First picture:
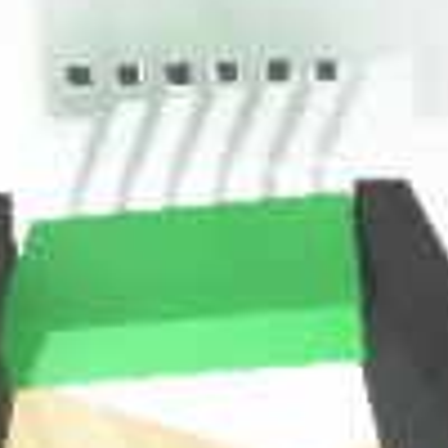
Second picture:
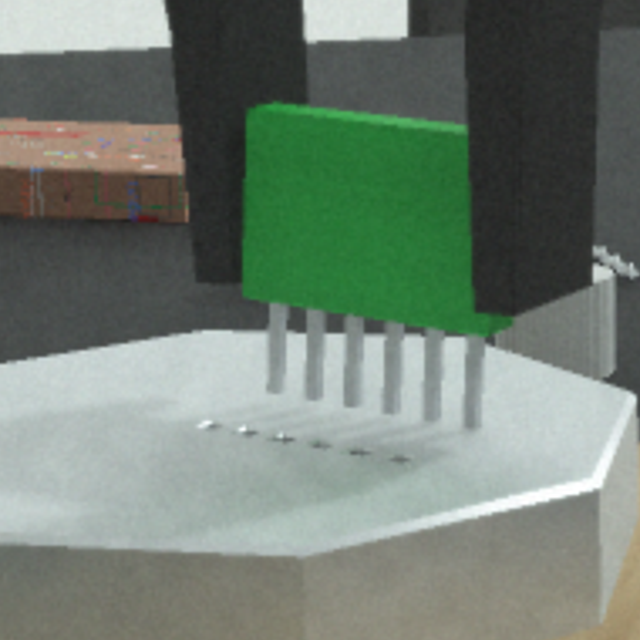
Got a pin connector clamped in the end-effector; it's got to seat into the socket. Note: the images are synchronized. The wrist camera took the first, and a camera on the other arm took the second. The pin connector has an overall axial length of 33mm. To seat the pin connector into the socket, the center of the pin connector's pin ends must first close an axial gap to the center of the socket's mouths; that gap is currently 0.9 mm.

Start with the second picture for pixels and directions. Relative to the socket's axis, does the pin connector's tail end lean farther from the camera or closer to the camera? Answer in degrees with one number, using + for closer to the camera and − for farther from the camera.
0
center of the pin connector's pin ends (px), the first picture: [196, 182]

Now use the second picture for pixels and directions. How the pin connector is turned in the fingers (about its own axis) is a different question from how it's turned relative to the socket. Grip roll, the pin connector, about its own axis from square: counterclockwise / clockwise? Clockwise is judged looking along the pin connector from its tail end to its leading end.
counterclockwise

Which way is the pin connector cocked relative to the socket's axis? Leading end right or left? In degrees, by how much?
3 deg left

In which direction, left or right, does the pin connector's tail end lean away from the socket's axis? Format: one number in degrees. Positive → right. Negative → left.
3
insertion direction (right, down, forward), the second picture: [0.02, 0.99, 0.15]

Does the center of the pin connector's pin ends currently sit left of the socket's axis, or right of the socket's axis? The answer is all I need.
right
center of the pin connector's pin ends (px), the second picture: [371, 409]
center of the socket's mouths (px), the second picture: [303, 440]
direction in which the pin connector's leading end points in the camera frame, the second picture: [-0.04, 0.99, 0.15]
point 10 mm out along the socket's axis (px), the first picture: [203, 109]

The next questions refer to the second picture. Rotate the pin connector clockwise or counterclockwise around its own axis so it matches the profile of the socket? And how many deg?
6 deg clockwise
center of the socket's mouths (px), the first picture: [202, 74]
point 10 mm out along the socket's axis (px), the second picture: [300, 351]
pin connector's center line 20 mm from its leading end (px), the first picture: [187, 274]
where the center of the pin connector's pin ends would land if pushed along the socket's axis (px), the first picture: [196, 179]
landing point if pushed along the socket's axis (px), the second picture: [371, 416]
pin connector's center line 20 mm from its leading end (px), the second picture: [378, 235]

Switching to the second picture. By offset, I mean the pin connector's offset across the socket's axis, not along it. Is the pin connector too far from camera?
Yes

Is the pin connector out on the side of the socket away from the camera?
Yes
